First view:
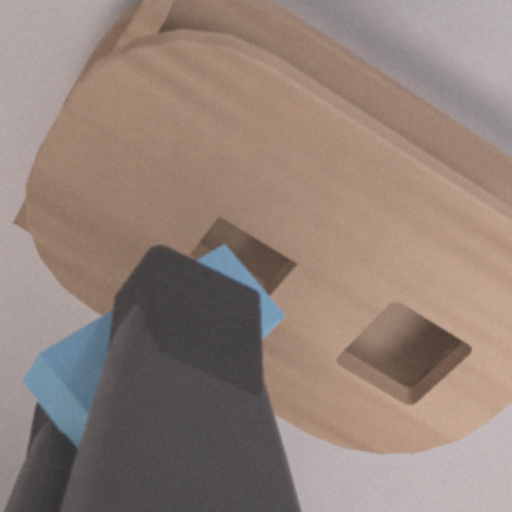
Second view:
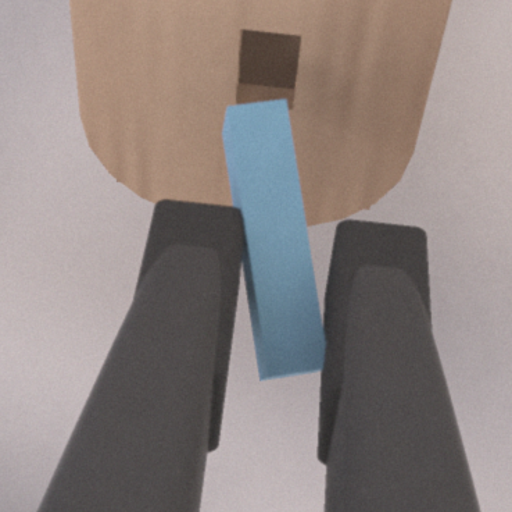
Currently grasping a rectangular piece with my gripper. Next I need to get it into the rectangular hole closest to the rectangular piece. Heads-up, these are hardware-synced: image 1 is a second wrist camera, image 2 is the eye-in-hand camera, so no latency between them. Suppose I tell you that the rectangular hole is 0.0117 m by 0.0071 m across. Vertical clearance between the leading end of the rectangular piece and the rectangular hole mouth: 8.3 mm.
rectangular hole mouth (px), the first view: [243, 259]
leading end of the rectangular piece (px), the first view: [242, 293]
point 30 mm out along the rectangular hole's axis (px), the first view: [211, 418]
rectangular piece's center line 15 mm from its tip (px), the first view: [156, 348]
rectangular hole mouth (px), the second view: [267, 71]
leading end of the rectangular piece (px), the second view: [252, 117]
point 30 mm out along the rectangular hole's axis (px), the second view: [242, 271]
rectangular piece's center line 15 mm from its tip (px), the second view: [273, 247]
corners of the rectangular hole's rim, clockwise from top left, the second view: [240, 28], [301, 35], [292, 110], [235, 103]
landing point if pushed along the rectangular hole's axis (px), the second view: [259, 67]
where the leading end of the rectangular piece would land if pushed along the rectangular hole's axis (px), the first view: [250, 255]

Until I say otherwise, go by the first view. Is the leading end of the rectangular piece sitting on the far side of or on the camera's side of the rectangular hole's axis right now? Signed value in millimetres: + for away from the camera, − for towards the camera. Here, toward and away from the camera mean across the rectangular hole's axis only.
-0.8

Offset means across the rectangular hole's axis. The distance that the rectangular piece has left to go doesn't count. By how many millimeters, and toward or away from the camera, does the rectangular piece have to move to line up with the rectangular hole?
0.8 mm away from the camera.

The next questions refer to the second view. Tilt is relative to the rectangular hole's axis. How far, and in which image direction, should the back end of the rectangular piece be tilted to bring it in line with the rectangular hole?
16° to the left

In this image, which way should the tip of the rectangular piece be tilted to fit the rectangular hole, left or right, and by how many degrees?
Right, 16 degrees

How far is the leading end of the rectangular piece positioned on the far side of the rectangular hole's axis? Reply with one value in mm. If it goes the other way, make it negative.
-0.4
